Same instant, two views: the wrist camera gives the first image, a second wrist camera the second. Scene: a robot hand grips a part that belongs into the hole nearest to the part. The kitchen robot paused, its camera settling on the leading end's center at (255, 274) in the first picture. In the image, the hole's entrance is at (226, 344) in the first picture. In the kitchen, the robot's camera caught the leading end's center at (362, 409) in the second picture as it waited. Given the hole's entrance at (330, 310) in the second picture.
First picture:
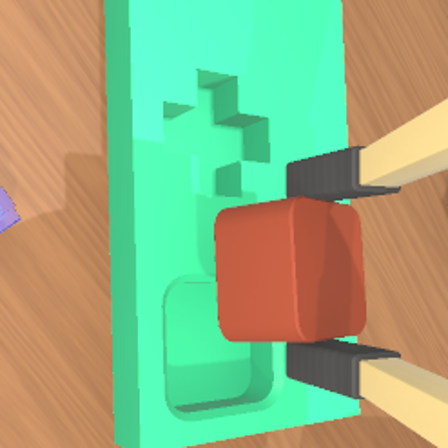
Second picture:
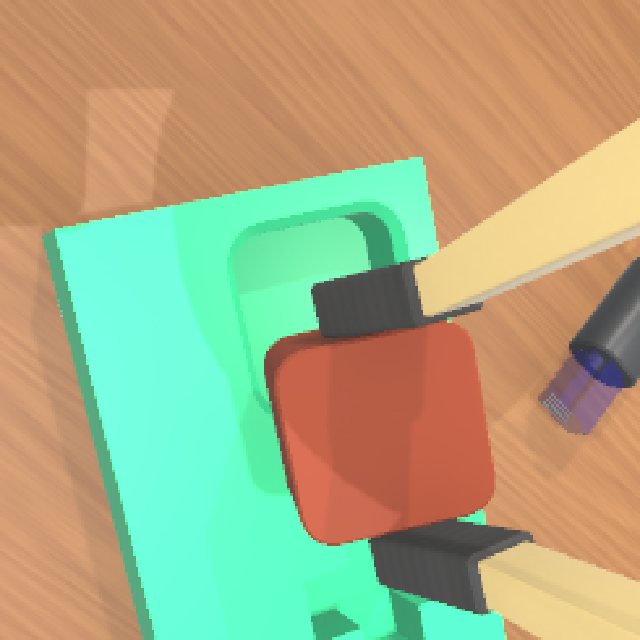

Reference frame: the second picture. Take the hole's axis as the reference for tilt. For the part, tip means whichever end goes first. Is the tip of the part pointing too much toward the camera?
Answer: No
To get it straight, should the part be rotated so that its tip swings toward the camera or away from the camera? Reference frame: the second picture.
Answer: Toward the camera
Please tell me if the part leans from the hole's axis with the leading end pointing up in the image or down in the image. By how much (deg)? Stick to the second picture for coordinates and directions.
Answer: 7° up
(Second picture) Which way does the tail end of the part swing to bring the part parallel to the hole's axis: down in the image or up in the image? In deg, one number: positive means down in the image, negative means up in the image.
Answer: -7
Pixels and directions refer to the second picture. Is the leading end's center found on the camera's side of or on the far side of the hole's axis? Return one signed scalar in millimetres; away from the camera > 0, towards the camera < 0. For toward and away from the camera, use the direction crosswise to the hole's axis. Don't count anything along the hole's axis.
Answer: +3.3
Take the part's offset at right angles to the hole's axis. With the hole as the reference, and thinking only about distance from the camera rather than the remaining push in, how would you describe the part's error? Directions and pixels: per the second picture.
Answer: Further from the camera than the target
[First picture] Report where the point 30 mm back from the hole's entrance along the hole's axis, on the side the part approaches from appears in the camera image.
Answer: (301, 350)
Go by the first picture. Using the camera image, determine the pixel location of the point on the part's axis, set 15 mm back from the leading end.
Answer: (307, 270)
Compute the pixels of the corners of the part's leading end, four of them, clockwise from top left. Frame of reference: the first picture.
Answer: (213, 208), (287, 218), (293, 332), (218, 341)
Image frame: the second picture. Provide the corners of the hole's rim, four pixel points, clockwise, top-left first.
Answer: (231, 239), (390, 205), (421, 374), (269, 417)
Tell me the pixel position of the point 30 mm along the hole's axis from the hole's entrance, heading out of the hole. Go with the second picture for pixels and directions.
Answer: (413, 309)
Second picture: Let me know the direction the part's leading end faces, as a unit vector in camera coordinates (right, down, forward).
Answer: [-0.07, -0.18, 0.98]
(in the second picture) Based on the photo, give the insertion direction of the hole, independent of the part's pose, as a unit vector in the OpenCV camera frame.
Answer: [-0.36, -0.10, 0.93]
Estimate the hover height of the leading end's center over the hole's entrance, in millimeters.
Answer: 10.4
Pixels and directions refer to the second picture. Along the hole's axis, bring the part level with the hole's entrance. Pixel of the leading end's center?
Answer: (336, 404)
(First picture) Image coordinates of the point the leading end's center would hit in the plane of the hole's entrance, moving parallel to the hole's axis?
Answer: (232, 276)
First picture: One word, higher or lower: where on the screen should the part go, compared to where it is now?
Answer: lower
